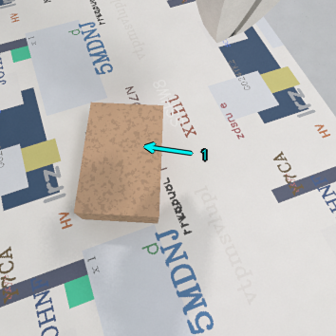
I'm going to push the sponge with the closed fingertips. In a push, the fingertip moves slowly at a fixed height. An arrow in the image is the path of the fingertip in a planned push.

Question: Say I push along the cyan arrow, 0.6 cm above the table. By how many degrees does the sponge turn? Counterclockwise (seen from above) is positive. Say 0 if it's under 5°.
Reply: 26
